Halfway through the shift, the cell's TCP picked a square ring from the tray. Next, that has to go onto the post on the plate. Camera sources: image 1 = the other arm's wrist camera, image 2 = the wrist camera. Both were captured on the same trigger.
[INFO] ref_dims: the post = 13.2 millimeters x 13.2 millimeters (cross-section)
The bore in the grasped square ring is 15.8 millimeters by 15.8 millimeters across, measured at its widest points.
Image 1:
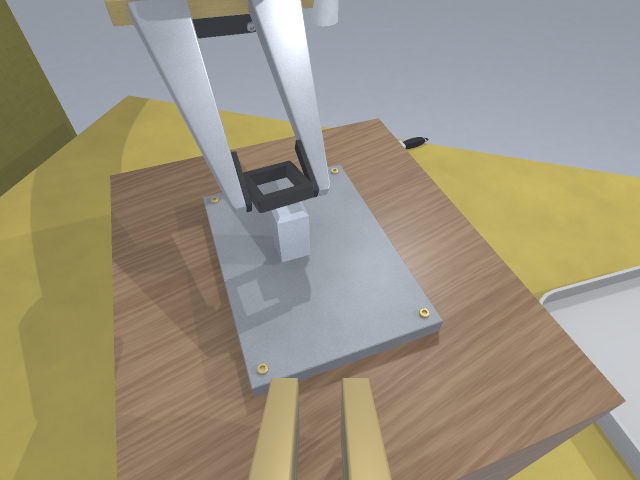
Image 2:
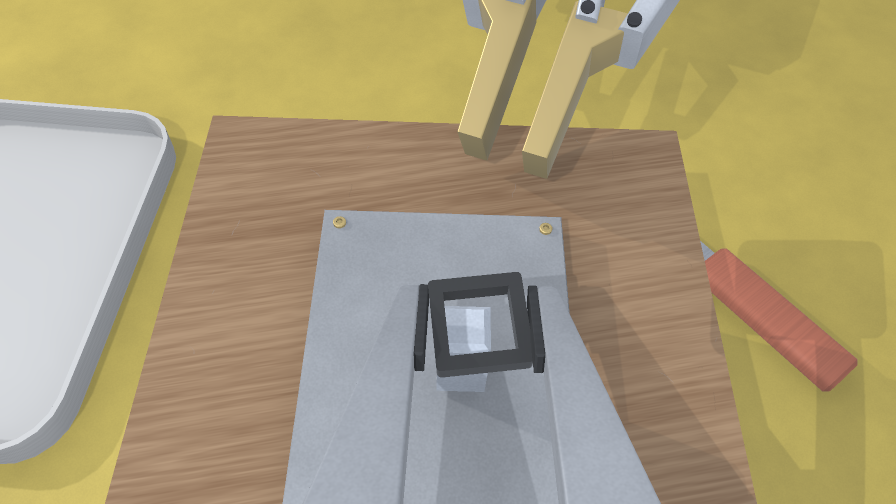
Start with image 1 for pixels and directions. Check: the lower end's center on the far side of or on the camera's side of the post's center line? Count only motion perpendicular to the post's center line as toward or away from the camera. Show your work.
Image 1: lower end at (276, 191), post at (287, 206)
Image 2: lower end at (479, 327), post at (464, 325)
Let g be the gap along the axis, d the offset away from image 1's camera, and s the offset to the right in image 1
s ≈ -3.9 mm
In image 1 it looks 6.1 mm out along the axis: 0.73 g + 0.68 d + 0.01 s = 6.1
In image 2 it looks -0.1 mm out along the axis: 0.47 g - 0.88 d + 0.12 s = -0.1
Solving: g = 5.9 mm, d = 2.7 mm
Answer: Far side
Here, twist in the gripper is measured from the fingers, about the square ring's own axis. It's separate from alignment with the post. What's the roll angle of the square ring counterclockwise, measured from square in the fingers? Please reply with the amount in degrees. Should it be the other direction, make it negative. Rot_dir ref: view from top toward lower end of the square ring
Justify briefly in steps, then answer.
Across its lower end, its midline runs from (249, 199) to (302, 184)
Square in the fingers, that would run from (248, 197) to (303, 185)
So it's rolled about 7° counterclockwise
Answer: 7
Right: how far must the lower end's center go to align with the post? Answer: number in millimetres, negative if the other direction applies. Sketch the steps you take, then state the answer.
Lower end at (276, 191), post at (287, 206)
Gap along the axis ≈ 5.9 mm
Pushed straight on, it lands at (277, 202)
Its miss has a component of 9.7 px left
Scale that way ≈ 2.47 px/mm
Offset = 9.7 / 2.47 = 3.9 mm
Answer: 3.9
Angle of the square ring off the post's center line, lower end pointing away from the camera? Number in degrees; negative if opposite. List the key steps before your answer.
If it were straight, the square ring would be seen about 49° from end-on
It's seen about 57° from end-on
Its top leans 57 - 49 = 8° away from the camera, so its lower end points towards the camera
Answer: -8
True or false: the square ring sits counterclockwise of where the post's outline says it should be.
True.
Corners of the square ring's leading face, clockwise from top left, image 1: (240, 185), (290, 171), (314, 197), (259, 214)
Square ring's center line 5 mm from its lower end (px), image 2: (479, 320)
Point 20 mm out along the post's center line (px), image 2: (469, 284)
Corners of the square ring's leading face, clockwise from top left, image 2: (428, 289), (519, 280), (533, 368), (437, 378)
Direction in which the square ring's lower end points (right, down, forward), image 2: [0.01, 0.44, 0.90]
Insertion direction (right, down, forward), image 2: [-0.03, 0.56, 0.83]
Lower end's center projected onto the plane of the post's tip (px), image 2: (477, 339)
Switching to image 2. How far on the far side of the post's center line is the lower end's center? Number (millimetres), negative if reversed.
-3.2
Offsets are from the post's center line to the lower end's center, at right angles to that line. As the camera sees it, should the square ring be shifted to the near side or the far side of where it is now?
the far side
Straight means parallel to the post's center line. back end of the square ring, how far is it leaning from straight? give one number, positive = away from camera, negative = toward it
-8°
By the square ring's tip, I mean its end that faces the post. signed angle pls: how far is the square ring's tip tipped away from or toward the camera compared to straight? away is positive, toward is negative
+8°
